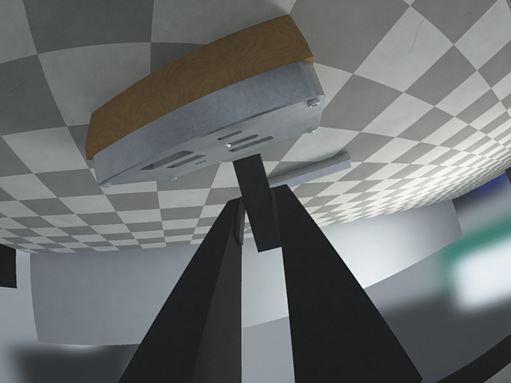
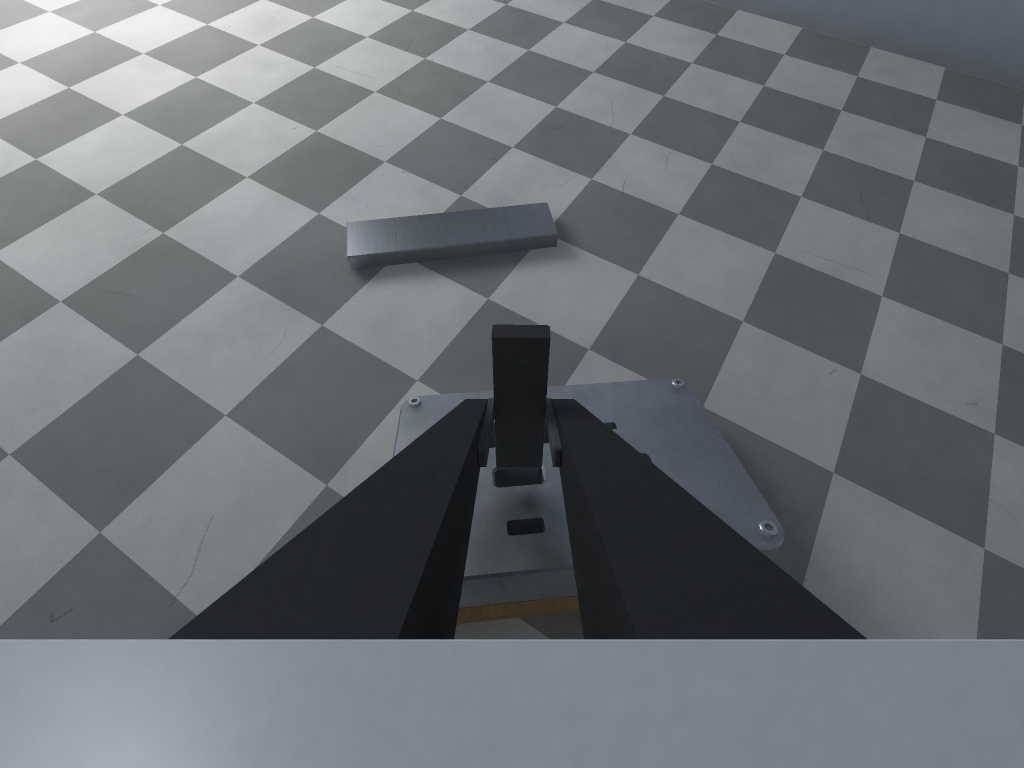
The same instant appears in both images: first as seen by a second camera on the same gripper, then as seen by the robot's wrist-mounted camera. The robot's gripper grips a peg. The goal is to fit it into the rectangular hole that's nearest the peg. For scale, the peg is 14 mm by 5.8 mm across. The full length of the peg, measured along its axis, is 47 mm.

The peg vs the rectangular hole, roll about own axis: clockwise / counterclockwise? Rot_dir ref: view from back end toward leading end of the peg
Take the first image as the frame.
clockwise

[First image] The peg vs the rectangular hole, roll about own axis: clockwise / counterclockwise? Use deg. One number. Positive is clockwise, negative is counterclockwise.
6

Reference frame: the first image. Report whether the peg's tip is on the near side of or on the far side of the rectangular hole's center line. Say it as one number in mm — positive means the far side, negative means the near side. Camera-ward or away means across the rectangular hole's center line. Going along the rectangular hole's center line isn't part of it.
-2.1

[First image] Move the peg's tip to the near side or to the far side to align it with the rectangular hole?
far side

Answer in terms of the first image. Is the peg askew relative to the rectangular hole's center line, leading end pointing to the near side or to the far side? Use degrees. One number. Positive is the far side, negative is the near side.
1

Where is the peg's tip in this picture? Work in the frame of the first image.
[246, 157]

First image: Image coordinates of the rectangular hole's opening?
[242, 140]

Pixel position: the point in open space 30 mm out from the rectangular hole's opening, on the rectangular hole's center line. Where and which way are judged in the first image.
[259, 197]

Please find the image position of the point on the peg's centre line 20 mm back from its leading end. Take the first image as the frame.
[257, 196]

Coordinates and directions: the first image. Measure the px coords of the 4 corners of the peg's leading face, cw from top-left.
[231, 161], [259, 153], [260, 154], [234, 162]

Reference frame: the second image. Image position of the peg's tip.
[519, 460]

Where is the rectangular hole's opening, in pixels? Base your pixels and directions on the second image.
[519, 475]

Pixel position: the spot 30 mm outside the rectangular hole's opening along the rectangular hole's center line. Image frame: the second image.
[518, 404]

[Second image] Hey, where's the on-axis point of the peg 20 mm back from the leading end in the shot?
[519, 412]

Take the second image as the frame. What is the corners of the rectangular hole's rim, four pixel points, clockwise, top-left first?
[494, 468], [541, 464], [544, 481], [495, 486]

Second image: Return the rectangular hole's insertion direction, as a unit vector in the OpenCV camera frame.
[0.01, 0.78, 0.63]

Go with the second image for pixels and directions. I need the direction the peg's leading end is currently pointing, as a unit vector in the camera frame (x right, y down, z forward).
[-0.01, 0.76, 0.65]

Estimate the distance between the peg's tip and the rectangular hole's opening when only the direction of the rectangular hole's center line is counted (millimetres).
9.3 mm

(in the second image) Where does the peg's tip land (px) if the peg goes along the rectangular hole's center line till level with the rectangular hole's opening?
[519, 480]

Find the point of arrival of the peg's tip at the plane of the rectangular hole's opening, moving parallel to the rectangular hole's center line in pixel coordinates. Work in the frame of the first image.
[241, 140]

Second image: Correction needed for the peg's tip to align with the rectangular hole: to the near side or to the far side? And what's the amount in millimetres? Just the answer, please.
far side, 2.2 mm
